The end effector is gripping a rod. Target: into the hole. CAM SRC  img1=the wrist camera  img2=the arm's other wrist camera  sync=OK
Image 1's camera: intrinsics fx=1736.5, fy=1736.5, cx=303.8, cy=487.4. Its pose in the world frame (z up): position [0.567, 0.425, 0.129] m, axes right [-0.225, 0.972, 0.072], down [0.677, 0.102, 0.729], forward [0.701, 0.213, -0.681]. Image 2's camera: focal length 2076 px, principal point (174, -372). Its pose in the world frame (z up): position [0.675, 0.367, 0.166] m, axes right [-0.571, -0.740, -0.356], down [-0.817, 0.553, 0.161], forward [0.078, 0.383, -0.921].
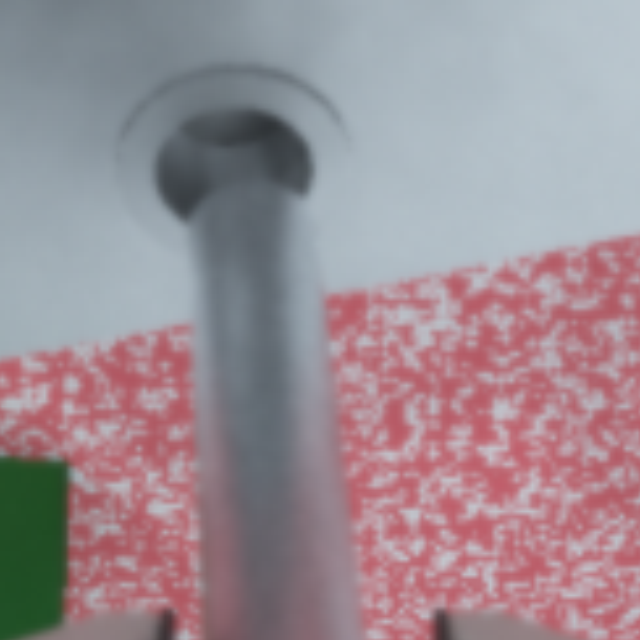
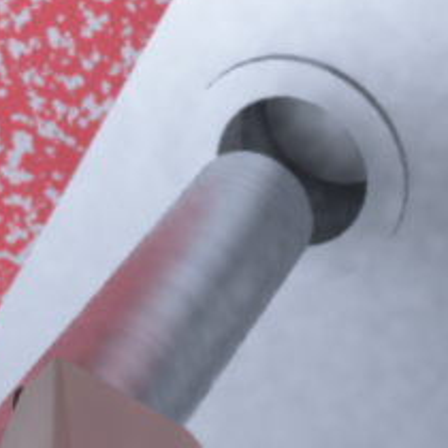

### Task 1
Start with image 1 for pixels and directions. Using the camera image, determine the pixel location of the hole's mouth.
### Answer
(234, 173)
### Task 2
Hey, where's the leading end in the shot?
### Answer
(252, 233)
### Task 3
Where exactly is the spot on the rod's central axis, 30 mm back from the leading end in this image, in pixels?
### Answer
(275, 529)
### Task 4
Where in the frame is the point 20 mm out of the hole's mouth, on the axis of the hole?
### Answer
(247, 346)
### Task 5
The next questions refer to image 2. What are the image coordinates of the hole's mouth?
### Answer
(290, 171)
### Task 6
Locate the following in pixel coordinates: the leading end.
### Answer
(250, 213)
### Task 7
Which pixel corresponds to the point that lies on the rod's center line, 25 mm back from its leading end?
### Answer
(126, 374)
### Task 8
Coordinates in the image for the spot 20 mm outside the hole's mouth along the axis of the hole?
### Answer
(203, 286)
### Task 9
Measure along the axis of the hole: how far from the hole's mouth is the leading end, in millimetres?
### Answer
7 mm
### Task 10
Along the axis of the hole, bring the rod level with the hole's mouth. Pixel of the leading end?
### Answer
(279, 176)
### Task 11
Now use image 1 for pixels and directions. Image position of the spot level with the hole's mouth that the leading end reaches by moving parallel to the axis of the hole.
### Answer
(247, 177)
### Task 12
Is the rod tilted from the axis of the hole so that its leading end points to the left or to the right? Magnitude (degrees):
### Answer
0°
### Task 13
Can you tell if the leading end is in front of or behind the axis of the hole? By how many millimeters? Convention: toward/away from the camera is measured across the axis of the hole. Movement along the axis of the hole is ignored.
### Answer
0 mm
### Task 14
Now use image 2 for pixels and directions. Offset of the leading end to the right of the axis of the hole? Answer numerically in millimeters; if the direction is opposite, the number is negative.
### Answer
-1
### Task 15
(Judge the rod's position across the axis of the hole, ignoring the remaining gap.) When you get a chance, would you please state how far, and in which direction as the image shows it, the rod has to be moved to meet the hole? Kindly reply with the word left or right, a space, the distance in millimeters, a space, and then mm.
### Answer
right 1 mm
